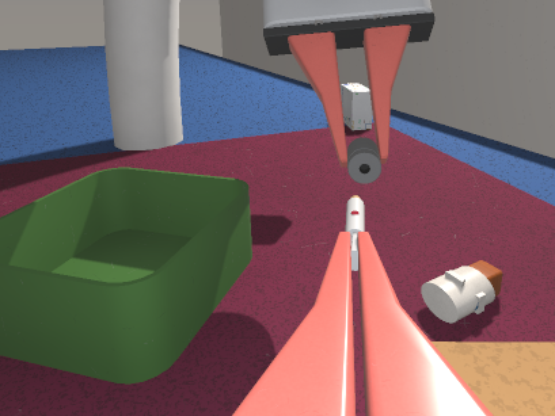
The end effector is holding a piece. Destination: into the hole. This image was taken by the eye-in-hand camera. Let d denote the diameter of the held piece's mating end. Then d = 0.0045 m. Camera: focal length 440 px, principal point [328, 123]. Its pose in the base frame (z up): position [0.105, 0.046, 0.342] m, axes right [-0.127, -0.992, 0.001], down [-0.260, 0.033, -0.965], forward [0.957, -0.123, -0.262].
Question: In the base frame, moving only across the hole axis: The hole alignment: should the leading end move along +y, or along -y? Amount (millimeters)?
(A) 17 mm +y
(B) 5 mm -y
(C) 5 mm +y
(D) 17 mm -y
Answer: B
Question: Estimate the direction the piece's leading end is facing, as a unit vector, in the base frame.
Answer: [0.98, -0.19, 0.06]
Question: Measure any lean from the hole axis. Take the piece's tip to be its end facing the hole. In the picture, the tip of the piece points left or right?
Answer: right
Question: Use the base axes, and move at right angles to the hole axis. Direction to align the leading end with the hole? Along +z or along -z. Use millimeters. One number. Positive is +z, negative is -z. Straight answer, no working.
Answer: 2
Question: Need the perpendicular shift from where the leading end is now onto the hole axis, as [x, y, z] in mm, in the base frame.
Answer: [-0.9, -5.2, 2.0]
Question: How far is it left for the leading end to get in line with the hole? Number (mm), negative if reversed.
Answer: -5
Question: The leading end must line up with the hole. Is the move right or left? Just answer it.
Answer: right
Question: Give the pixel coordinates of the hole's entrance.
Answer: [364, 168]
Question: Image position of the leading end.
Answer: [355, 199]
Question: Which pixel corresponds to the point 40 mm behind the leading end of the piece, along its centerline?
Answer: [354, 255]
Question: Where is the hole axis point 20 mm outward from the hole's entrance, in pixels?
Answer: [366, 186]
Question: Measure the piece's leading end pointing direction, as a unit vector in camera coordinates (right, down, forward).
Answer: [0.07, -0.32, 0.95]
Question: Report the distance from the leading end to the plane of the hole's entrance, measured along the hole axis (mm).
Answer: 29 mm
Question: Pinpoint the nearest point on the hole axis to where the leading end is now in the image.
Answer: [367, 195]
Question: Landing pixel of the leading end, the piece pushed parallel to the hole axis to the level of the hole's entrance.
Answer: [353, 172]
